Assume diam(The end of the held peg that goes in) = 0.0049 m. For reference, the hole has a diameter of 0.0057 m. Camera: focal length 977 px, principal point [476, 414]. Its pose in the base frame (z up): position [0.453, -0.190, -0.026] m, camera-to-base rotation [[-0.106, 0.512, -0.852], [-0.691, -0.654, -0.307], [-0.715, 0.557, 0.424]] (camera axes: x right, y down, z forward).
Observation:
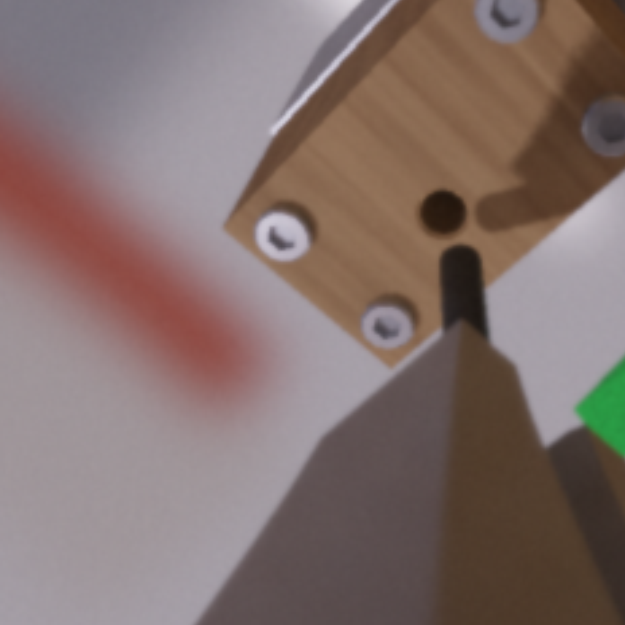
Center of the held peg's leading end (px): [460, 261]
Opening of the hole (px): [443, 214]
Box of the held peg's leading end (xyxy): [438, 243, 481, 279]
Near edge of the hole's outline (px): [445, 192]
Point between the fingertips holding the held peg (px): [478, 444]
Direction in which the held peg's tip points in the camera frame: [-0.06, -0.66, 0.75]
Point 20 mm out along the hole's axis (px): [432, 294]
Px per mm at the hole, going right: 8.4
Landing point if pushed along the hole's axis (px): [463, 229]
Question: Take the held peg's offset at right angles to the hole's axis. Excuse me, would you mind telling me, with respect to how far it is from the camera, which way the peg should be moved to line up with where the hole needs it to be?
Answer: Nearer the camera
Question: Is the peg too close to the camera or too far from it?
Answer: Too far
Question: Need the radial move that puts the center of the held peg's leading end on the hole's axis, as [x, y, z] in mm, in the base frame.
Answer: [0.3, 3.0, 0.4]
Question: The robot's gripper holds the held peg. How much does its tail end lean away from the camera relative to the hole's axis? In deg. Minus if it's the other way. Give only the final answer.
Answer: 5
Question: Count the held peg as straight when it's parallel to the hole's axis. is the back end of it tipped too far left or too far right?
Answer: right
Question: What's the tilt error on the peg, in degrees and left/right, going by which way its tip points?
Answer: 6° left
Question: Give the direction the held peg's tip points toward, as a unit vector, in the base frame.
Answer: [-0.97, 0.24, -0.01]
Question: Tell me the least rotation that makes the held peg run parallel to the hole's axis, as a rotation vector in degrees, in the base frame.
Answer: [0, 0, 8]
